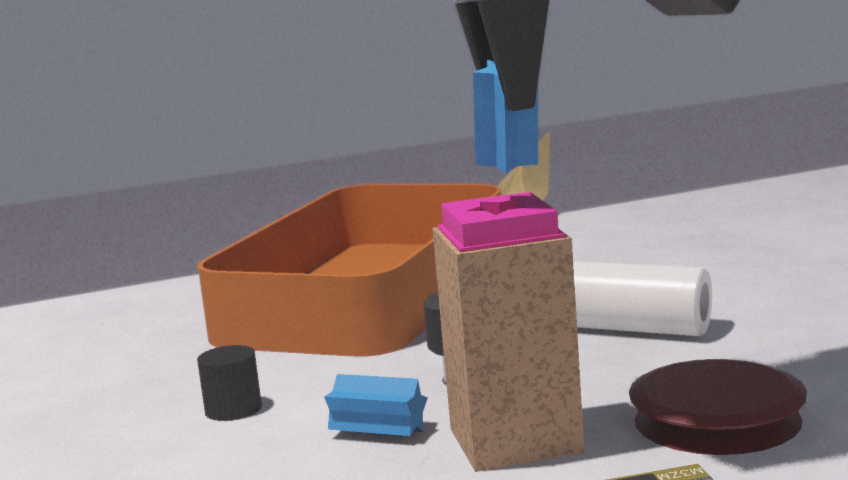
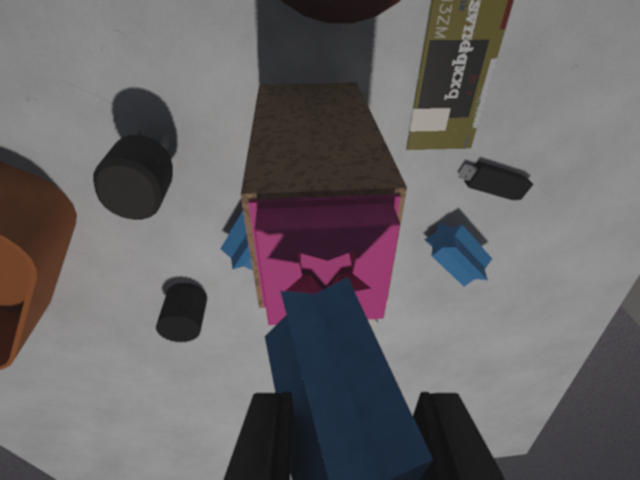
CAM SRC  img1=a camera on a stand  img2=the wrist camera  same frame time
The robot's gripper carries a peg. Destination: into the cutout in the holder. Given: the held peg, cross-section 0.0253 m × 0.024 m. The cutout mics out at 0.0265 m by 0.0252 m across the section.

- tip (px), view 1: [507, 160]
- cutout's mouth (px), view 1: [497, 206]
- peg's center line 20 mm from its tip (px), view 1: [506, 114]
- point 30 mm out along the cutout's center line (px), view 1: [492, 133]
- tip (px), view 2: [315, 314]
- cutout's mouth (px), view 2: [327, 280]
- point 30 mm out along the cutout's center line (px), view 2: [339, 376]
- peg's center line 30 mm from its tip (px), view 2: [357, 441]
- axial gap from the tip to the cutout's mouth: 17.3 mm
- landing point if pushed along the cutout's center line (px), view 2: [311, 264]
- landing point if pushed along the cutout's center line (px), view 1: [510, 202]

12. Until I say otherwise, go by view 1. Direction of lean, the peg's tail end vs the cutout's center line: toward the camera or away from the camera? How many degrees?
toward, 11°

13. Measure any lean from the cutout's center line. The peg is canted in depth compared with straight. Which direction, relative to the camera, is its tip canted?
Away from the camera

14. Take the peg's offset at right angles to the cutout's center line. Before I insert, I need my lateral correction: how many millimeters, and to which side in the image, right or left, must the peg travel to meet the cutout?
5.2 mm, left

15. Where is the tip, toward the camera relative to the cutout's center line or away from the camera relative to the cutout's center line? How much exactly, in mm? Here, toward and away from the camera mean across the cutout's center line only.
away, 6.1 mm

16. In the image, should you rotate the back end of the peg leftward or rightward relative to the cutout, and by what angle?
Leftward, 3°

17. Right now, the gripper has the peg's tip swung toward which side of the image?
Left
